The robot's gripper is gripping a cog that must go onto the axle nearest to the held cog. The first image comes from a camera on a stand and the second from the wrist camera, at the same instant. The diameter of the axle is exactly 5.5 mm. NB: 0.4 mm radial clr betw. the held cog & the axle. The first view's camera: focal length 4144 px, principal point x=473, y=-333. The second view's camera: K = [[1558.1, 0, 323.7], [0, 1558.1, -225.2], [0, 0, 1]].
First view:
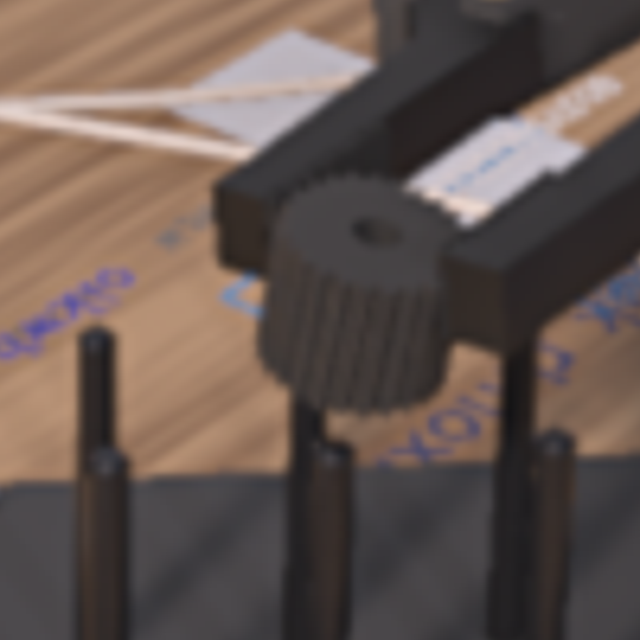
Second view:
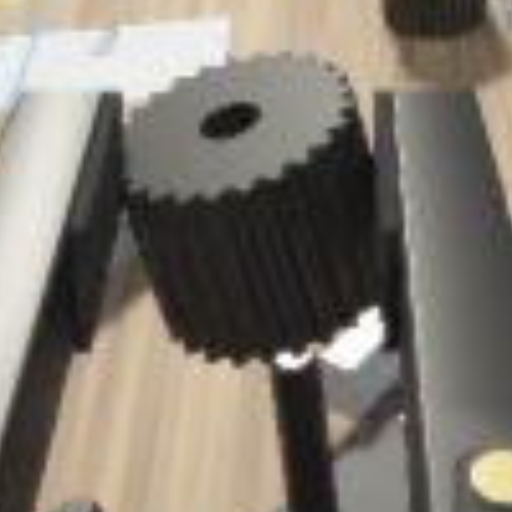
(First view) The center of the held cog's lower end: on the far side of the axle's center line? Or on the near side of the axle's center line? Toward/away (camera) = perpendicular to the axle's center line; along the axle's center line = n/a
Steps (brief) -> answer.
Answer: The first view: bottom at x=350, y=357, axle at x=335, y=444
The second view: bottom at x=281, y=279, axle at x=292, y=355
Let g be the gap along the axis, d the offset away from the first view's camera, and s the offset to the right in the first view
s ≈ 1.5 mm
In the first view it looks 10.7 mm out along the axis: 0.83 g + 0.56 d = 10.7
In the second view it looks 7.3 mm out along the axis: 0.79 g - 0.53 d - 0.31 s = 7.3
Solving: g = 11.4 mm, d = 2.3 mm
Answer: Far side
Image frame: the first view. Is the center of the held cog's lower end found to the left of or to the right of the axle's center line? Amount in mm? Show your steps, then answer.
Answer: Bottom at x=350, y=357, axle at x=335, y=444
Gap along the axis ≈ 11.4 mm
Pushed straight on, it lands at x=348, y=434
Its miss has a component of 12.3 px right
Scale that way ≈ 7.99 px/mm
Offset = 12.3 / 7.99 = 1.5 mm
Answer: Right, 1.5 mm
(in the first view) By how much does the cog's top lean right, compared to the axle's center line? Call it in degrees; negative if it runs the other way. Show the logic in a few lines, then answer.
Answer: Bottom at x=350, y=357
10 mm back along its center line: x=364, y=292
If it were straight, that would be at x=353, y=288
The difference has a component of 11.4 px right
At about 8.11 px/mm, that's 11.4 / 8.11 = 1.4 mm
Its top leans asin(1.4 / 10) = 8° that way, so its bottom points left
Answer: 8
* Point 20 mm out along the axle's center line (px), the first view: x=340, y=308
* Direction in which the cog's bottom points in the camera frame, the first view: [-0.18, 0.88, 0.45]
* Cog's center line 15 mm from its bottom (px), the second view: x=241, y=155
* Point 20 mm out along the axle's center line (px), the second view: x=270, y=189
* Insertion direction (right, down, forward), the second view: [0.11, 0.95, 0.30]
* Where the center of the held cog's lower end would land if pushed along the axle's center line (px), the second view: x=293, y=373
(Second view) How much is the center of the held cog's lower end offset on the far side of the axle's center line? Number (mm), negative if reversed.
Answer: -2.8
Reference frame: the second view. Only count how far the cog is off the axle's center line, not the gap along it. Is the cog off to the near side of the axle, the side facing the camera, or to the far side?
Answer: near
